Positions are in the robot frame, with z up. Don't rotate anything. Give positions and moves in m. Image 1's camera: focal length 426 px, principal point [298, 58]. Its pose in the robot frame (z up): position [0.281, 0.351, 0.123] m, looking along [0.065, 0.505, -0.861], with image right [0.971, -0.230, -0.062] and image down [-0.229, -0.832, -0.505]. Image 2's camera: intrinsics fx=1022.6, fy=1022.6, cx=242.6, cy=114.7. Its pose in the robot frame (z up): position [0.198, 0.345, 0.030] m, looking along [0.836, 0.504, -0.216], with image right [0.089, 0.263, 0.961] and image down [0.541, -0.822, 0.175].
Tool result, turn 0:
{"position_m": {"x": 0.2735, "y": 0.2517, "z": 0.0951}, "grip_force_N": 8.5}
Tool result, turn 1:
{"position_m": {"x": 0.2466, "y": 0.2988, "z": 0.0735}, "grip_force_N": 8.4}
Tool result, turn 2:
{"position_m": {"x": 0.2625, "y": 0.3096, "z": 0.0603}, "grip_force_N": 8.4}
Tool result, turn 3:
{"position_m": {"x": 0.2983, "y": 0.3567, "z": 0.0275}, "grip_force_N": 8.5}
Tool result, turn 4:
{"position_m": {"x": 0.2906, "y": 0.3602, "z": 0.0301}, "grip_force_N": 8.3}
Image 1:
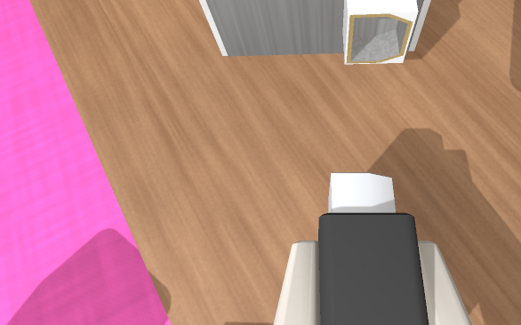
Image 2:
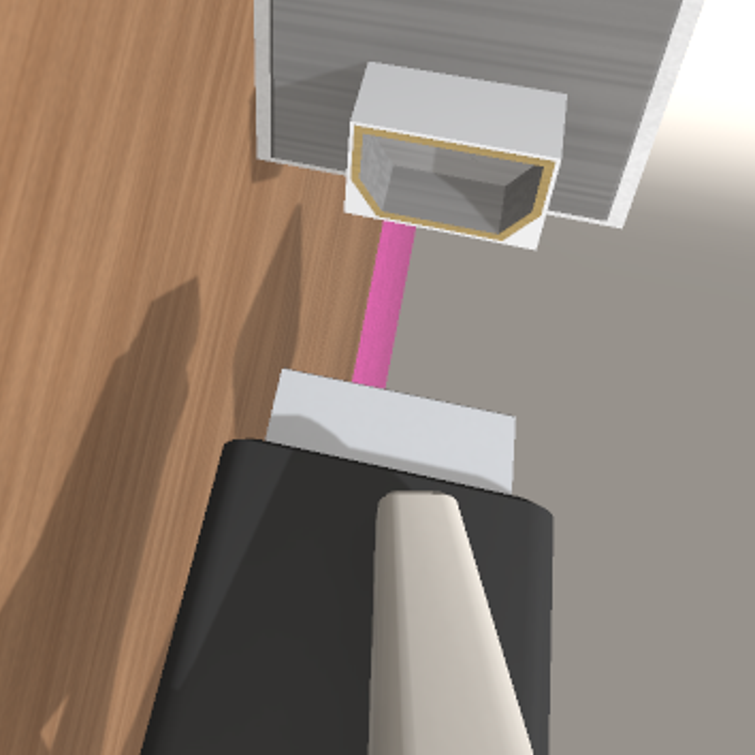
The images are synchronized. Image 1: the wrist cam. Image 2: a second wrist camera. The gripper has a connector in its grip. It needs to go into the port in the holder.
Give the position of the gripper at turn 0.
{"x": 0.2735, "y": 0.2517, "z": 0.0951}
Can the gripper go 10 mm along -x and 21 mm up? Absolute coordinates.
{"x": 0.2806, "y": 0.3602, "z": 0.0511}
